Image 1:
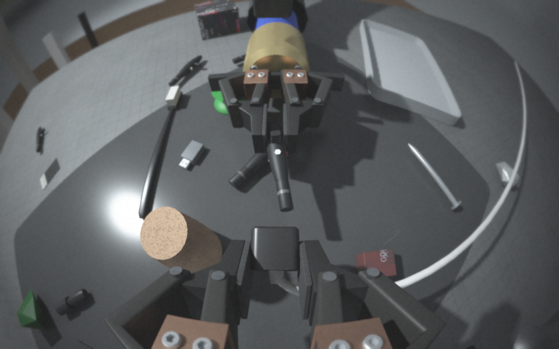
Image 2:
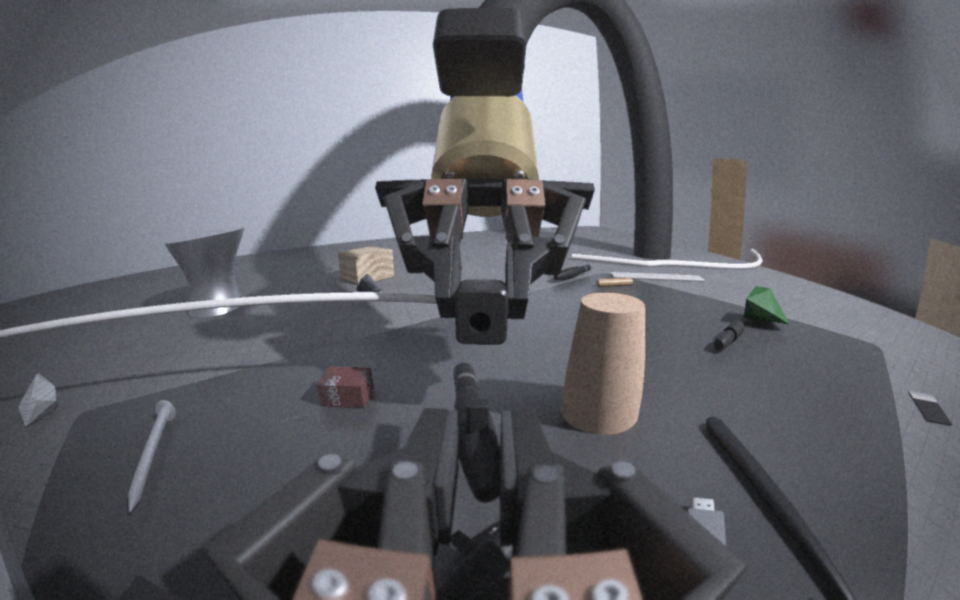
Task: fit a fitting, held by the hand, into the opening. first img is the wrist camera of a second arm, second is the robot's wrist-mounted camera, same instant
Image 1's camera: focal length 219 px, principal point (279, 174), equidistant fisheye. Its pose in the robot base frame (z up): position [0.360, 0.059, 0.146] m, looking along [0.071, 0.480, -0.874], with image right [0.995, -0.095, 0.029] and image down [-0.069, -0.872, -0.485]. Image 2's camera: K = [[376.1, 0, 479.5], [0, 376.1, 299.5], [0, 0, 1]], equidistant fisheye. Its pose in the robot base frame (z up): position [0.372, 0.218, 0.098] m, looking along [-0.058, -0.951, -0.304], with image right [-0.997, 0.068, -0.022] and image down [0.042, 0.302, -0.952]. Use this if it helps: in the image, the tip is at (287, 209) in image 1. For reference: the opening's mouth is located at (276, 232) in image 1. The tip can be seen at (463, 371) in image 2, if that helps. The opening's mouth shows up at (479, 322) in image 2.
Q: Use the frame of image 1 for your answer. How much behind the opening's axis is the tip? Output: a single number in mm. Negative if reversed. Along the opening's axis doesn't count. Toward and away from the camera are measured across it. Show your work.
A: Image 1: tip at (287, 209), opening at (276, 232)
Image 2: tip at (463, 371), opening at (479, 322)
Let g be the gap along the axis, d the offset away from image 1's camera, and s the offset to the right in image 1
s ≈ 5.3 mm
In image 1 it looks 12.3 mm out along the axis: 0.98 g - 0.2 d + 0.01 s = 12.3
In image 2 it looks 17.9 mm out along the axis: 0.33 g + 0.94 d + 0.05 s = 17.9
Solving: g = 15.2 mm, d = 13.4 mm
Answer: 13.4

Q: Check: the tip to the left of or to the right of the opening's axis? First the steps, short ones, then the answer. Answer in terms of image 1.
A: Tip at (287, 209), opening at (276, 232)
Gap along the axis ≈ 15.4 mm
Pushed straight in, it lands at (287, 237)
Its miss has a component of 10.7 px to the right
Scale that way ≈ 2.03 px/mm
Offset = 10.7 / 2.03 = 5.3 mm
Answer: right

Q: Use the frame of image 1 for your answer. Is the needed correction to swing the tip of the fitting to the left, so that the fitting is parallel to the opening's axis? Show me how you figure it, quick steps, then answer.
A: Tip at (287, 209)
50 mm back along its center line: (274, 136)
If it were straight, that would be at (285, 135)
The difference has a component of 11.5 px to the left
At about 1.54 px/mm, that's 11.5 / 1.54 = 7.5 mm
Its back end leans asin(7.5 / 50) = 9° that way, so its tip points to the right
Answer: yes
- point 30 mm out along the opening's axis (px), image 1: (276, 174)
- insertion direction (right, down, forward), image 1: [0.00, 0.89, -0.45]
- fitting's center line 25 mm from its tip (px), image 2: (470, 408)
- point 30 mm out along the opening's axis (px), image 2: (477, 354)
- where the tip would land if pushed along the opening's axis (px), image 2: (465, 354)

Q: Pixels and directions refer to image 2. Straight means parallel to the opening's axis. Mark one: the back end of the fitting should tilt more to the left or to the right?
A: left

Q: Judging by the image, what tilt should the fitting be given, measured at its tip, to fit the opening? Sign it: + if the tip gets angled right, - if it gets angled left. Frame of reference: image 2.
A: 9°
